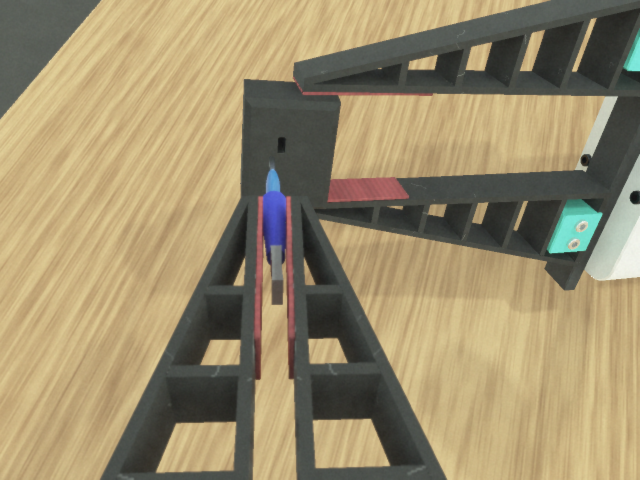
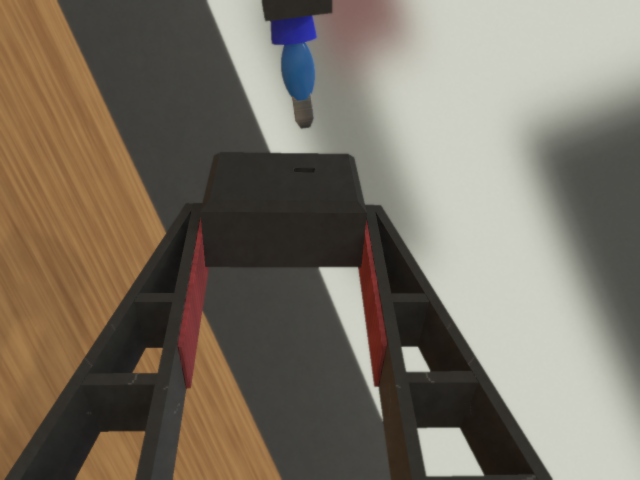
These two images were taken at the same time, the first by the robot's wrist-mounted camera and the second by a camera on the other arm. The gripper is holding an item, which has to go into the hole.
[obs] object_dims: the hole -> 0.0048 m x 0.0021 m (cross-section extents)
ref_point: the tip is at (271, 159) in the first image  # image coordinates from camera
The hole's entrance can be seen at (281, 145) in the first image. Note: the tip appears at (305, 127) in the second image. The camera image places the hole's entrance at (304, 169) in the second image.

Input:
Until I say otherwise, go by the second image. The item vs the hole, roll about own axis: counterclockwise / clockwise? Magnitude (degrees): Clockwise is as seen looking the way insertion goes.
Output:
Counterclockwise, 4 degrees

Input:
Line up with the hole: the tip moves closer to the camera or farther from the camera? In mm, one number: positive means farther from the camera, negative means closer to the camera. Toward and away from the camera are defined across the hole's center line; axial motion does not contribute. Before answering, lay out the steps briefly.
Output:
The second image: tip at (305, 127), hole at (304, 169)
The first image: tip at (271, 159), hole at (281, 145)
Let g be the gap along the axis, d the offset away from the second image's camera, and s the offset to the right in the second image
s ≈ 0.0 mm
In the second image it looks 9.4 mm out along the axis: 0.89 g + 0.46 d = 9.4
In the first image it looks -3.2 mm across the axis (right is positive): -0.97 d + 0.26 s = -3.2
Solving: g = 8.9 mm, d = 3.3 mm
Final answer: -3.3

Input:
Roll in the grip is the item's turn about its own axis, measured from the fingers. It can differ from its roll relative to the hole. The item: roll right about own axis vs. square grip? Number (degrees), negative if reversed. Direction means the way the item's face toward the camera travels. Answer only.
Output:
0

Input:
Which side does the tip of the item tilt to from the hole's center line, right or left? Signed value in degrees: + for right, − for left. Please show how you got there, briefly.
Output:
Tip at (305, 127)
20 mm back along its center line: (293, 35)
If it were straight, that would be at (308, 35)
The difference has a component of 14.6 px left
At about 4.91 px/mm, that's 14.6 / 4.91 = 3.0 mm
Its back end leans asin(3.0 / 20) = 9° that way, so its tip points right
Final answer: 9

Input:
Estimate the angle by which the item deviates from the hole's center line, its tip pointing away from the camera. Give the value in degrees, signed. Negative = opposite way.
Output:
-1
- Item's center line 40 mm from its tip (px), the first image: (276, 269)
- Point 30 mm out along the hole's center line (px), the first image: (291, 201)
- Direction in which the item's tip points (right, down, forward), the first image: [-0.08, -0.69, 0.72]
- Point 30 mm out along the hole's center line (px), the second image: (308, 33)
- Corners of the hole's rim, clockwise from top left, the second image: (293, 167), (314, 167), (315, 172), (293, 171)
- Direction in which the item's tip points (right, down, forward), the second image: [0.12, 0.83, 0.54]
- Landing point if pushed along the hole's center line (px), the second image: (304, 163)
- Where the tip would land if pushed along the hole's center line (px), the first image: (269, 144)
